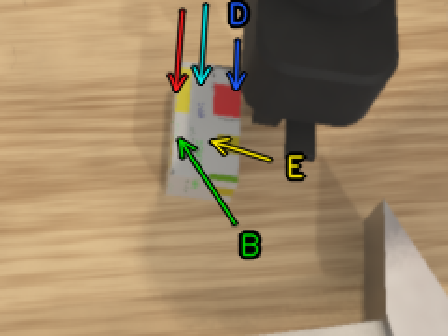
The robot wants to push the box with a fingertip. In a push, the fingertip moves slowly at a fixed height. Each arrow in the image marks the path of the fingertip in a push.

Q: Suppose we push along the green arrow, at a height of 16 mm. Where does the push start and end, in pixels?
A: From (235, 223) to (180, 140)

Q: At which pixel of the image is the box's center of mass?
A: (204, 130)

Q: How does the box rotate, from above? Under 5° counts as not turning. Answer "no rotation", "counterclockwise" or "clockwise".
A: clockwise
